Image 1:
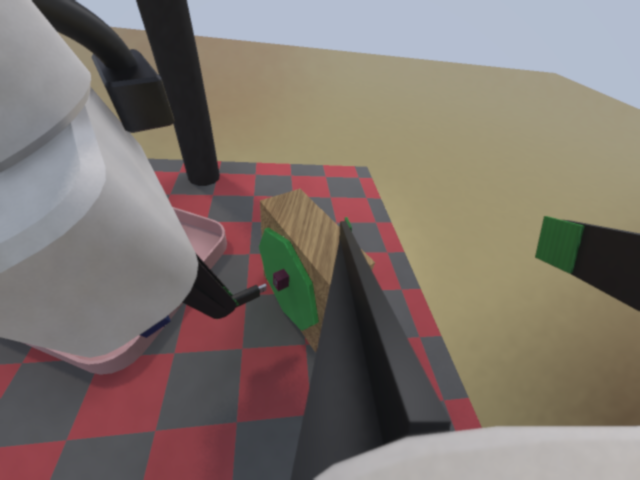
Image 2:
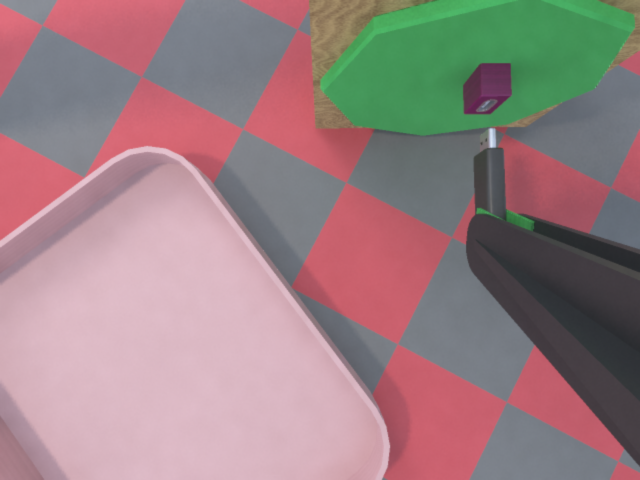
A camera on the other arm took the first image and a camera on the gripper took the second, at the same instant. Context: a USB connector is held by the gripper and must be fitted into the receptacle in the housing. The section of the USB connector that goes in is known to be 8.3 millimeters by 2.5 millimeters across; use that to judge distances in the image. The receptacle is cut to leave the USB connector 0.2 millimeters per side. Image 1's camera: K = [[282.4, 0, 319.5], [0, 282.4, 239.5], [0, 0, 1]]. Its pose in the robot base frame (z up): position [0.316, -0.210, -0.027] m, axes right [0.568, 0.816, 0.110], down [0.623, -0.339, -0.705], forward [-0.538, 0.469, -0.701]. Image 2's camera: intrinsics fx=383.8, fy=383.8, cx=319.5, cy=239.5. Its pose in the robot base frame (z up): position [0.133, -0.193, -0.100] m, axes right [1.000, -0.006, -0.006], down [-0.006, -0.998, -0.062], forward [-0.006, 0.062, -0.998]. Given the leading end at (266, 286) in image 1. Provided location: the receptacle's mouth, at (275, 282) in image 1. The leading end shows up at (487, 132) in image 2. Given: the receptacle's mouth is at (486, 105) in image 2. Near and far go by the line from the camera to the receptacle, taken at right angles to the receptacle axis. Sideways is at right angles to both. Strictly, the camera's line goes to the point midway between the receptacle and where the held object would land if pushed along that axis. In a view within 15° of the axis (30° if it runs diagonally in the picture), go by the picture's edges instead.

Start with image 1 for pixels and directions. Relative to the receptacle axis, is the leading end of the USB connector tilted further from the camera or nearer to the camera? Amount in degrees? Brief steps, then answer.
If it were straight, the USB connector would be seen about 76° from end-on
It's seen about 76° from end-on
Its back end leans 76 - 76 = 0°
Answer: 0°

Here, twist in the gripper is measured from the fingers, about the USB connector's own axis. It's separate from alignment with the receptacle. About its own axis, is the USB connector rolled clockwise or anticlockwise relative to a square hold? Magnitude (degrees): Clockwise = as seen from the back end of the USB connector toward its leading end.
0°

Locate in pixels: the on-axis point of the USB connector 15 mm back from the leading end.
(249, 294)

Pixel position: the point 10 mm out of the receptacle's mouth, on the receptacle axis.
(264, 287)

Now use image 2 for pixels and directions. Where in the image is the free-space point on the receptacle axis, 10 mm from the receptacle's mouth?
(487, 135)

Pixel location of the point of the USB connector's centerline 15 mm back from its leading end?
(488, 176)

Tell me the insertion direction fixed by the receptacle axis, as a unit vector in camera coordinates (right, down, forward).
[-0.01, -1.00, 0.06]

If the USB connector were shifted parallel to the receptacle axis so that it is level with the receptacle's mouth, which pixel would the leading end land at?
(486, 105)

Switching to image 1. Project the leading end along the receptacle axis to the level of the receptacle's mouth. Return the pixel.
(275, 282)
